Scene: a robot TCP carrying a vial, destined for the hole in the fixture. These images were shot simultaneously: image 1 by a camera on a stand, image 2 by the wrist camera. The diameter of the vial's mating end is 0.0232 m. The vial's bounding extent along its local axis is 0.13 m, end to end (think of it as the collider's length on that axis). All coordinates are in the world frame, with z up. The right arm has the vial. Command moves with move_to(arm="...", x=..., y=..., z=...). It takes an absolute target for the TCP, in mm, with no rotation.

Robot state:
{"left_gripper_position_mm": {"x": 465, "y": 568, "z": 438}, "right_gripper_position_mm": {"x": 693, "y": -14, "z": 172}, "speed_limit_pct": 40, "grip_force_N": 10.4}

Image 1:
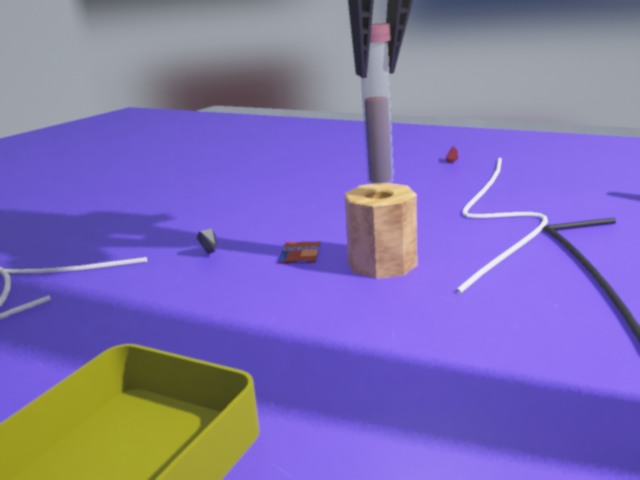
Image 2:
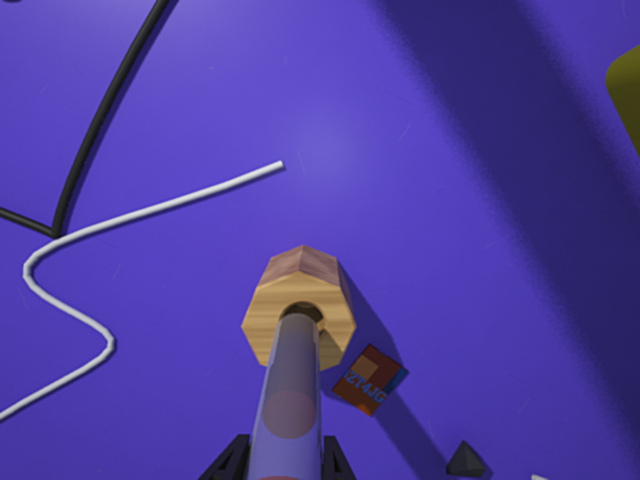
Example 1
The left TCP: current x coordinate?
465 mm
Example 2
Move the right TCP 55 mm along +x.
move_to(arm="right", x=748, y=-14, z=172)
